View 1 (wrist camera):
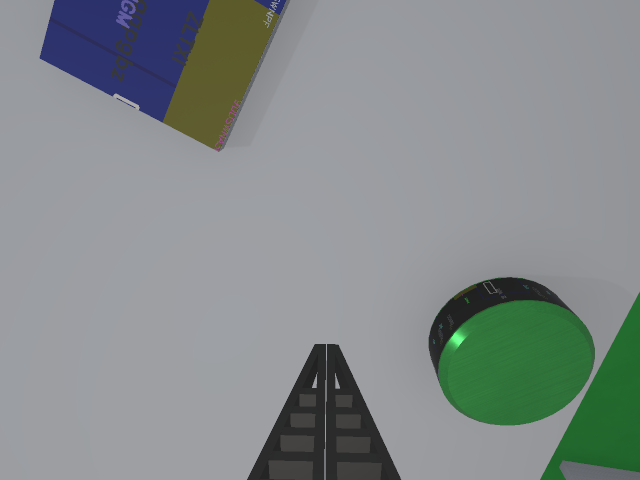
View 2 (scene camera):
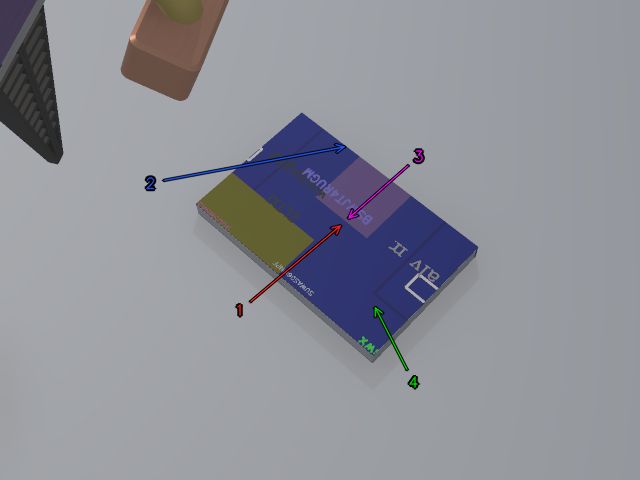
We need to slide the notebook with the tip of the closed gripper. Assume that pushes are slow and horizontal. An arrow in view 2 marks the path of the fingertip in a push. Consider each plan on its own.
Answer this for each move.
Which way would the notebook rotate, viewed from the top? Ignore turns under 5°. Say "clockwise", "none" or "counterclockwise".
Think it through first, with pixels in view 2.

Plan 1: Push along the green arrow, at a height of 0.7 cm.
Center of mass: [334, 229]
Path: [407, 369] to [375, 307]
The line of the push goes through the center of mass.
That leaves almost no lever to turn it.
Answer: none

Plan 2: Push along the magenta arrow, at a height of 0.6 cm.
Center of mass: [334, 229]
Path: [408, 165] to [349, 217]
The line of the push goes through the center of mass.
That leaves almost no lever to turn it.
Answer: none

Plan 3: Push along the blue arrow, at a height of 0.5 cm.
Center of mass: [334, 229]
Path: [163, 180] to [344, 146]
Looking along the push, its line passes 5.8 cm left of the center of mass.
Pushing on the left turns it clockwise.
Answer: clockwise
